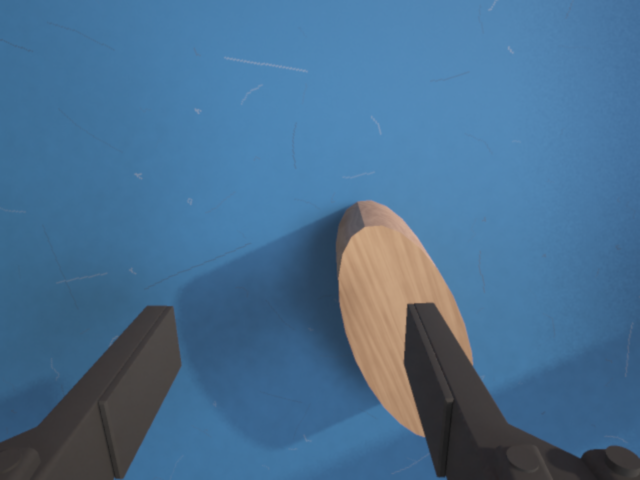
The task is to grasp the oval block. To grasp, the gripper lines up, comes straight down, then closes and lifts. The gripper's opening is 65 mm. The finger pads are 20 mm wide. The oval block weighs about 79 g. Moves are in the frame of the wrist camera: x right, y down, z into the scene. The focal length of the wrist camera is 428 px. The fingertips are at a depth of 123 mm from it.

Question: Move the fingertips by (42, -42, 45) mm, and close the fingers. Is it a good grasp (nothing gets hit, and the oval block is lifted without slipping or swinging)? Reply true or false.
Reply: false

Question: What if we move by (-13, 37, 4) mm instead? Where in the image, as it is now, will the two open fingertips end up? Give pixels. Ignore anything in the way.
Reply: (138, 457) and (357, 456)
